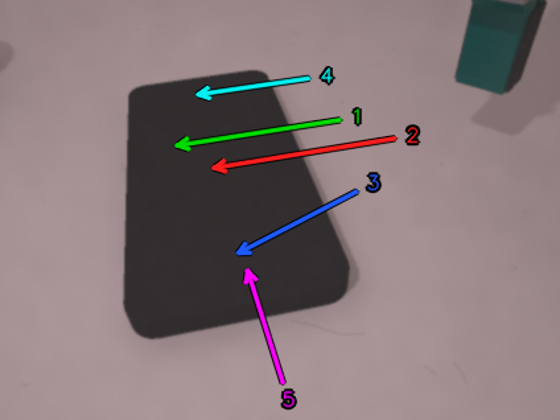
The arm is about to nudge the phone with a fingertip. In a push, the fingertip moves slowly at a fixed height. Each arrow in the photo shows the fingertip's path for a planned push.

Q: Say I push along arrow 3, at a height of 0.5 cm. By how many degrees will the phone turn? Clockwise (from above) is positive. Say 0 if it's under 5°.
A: 29
